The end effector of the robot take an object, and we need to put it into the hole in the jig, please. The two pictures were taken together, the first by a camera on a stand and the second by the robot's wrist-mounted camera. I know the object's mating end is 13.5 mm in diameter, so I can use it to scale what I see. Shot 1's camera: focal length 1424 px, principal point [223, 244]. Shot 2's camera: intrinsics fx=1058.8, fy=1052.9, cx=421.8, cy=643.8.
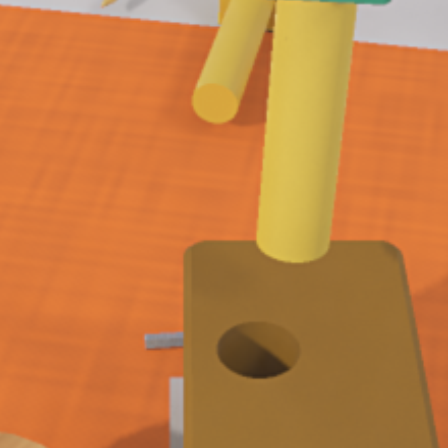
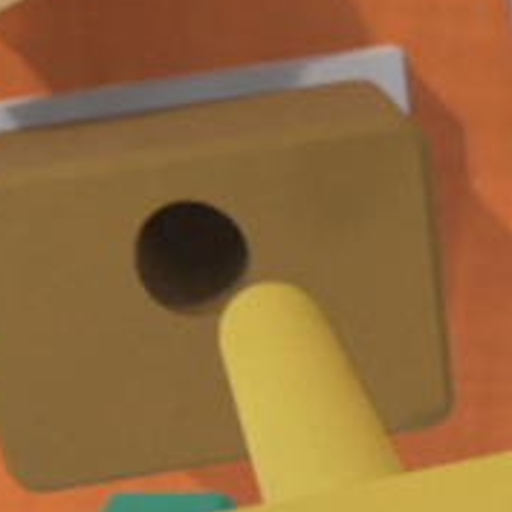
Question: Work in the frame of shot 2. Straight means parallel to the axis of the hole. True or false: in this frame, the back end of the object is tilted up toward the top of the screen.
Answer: False

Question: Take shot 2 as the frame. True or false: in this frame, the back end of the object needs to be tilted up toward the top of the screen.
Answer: True

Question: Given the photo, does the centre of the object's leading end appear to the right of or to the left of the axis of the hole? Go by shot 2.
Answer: Right

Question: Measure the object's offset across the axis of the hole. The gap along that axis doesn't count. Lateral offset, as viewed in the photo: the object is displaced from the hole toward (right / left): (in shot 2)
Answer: Right

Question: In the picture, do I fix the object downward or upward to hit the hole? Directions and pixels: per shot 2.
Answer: Fix it upward in the picture.

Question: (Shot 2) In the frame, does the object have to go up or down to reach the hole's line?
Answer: It has to go up in the frame.

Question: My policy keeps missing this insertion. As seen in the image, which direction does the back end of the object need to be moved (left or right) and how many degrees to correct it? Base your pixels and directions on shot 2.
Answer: Left, 5 degrees
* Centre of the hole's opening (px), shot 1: [258, 349]
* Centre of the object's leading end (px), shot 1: [292, 241]
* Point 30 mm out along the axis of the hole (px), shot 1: [263, 224]
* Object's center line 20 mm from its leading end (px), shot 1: [302, 148]
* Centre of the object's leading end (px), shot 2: [273, 336]
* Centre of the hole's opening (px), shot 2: [192, 260]
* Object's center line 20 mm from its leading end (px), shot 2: [297, 397]
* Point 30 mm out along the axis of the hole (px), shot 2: [187, 327]
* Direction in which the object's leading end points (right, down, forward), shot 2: [-0.25, -0.57, 0.78]
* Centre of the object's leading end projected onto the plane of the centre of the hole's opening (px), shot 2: [267, 294]
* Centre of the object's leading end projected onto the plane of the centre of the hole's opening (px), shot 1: [288, 316]

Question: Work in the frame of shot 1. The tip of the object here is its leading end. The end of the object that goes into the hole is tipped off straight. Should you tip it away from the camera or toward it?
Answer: away

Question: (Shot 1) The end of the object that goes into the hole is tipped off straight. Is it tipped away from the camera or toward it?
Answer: toward
